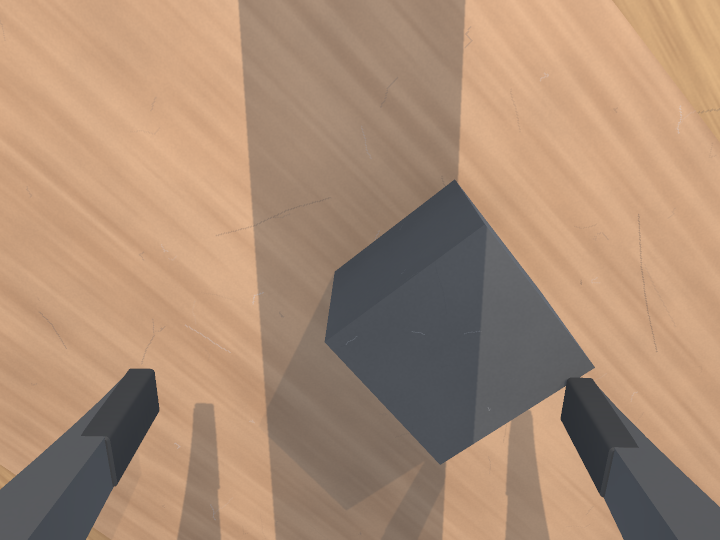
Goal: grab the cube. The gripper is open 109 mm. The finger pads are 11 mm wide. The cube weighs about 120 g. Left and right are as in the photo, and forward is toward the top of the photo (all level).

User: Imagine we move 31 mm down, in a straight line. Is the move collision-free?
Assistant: No

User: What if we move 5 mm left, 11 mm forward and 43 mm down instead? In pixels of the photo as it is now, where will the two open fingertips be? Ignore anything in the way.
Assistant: (183, 291) and (511, 297)

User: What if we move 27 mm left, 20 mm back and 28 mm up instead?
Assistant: (14, 525) and (474, 535)

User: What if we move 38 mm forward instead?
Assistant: (138, 258) and (582, 267)

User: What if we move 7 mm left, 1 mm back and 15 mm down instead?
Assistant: (153, 363) and (524, 371)
